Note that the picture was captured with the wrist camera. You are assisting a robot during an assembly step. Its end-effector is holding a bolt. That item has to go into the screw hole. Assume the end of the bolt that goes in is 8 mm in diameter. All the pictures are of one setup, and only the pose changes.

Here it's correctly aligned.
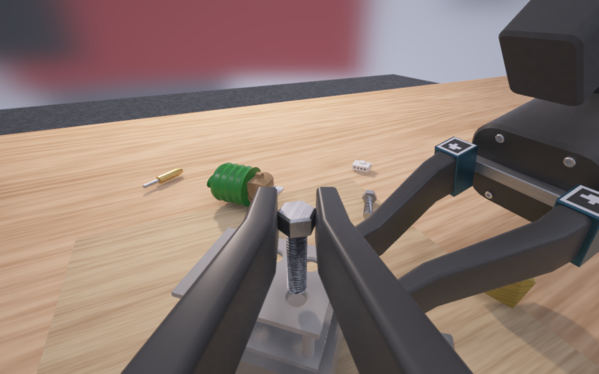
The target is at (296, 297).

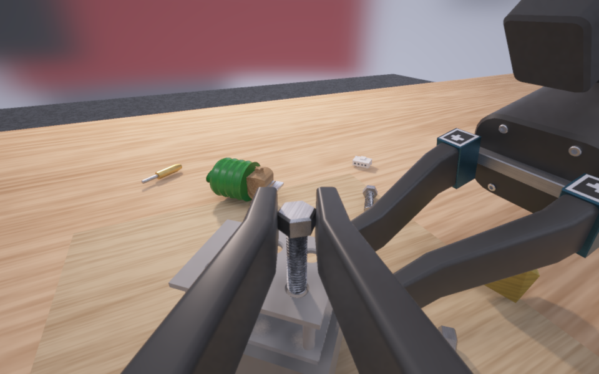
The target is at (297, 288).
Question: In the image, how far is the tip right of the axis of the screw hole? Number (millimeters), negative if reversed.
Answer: 0.0
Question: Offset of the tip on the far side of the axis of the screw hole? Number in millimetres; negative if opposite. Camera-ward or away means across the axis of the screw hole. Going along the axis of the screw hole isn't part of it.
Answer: 0.1
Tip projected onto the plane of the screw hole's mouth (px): (297, 287)

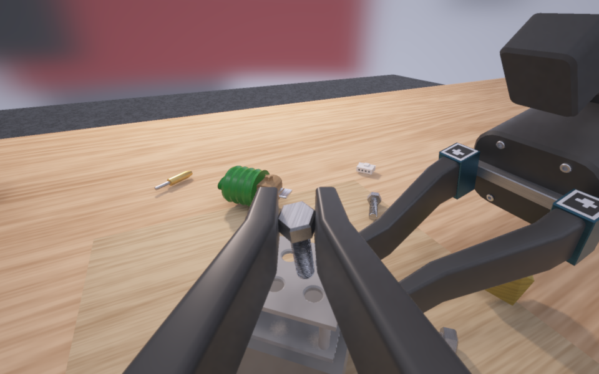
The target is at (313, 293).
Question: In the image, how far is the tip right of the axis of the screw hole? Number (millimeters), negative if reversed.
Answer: -3.8
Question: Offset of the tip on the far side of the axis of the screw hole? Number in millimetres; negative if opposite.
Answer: 0.4
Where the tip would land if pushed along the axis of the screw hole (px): (305, 292)

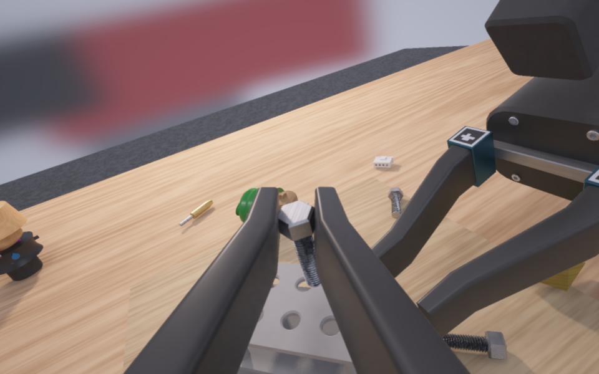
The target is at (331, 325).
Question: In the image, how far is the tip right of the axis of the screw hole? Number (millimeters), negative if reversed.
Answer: -1.3
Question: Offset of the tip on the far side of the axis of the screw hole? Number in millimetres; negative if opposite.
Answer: 7.3
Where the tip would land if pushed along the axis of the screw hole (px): (324, 312)

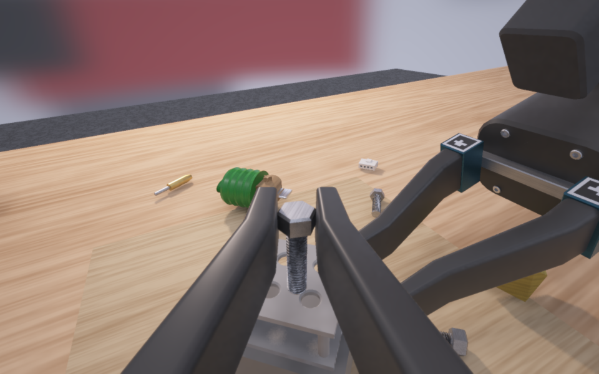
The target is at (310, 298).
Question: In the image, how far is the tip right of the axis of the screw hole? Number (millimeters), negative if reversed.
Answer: -5.4
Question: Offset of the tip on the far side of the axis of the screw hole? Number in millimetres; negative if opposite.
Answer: -2.1
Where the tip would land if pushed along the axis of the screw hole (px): (298, 303)

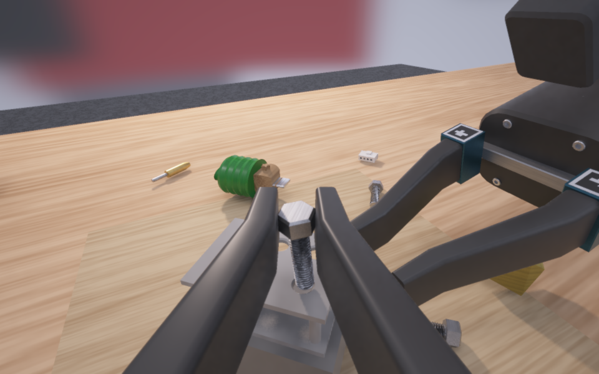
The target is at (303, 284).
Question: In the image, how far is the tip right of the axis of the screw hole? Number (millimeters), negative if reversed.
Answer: 0.9
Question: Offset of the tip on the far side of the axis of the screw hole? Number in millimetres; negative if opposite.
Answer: -1.2
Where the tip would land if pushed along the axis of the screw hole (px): (305, 286)

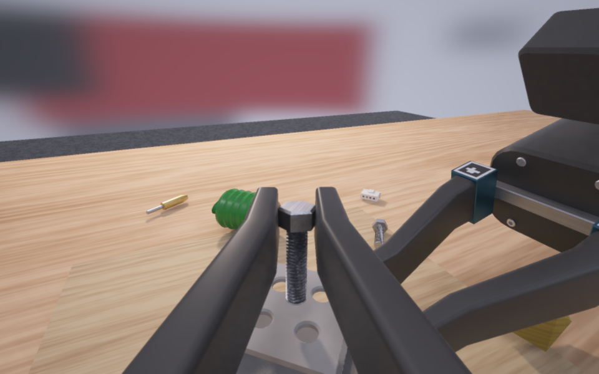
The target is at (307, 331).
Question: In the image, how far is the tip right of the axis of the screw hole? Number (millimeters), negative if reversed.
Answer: -4.4
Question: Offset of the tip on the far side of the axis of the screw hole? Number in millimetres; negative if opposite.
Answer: 7.7
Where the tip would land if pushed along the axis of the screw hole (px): (296, 314)

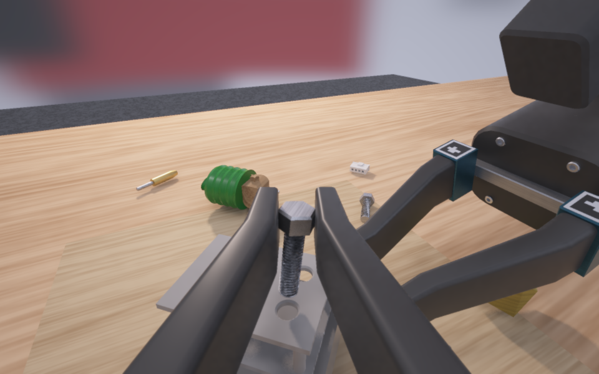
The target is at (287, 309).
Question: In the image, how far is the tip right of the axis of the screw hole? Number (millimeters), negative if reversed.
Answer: 0.4
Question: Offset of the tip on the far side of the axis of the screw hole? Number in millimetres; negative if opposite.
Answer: 4.2
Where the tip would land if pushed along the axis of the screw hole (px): (288, 301)
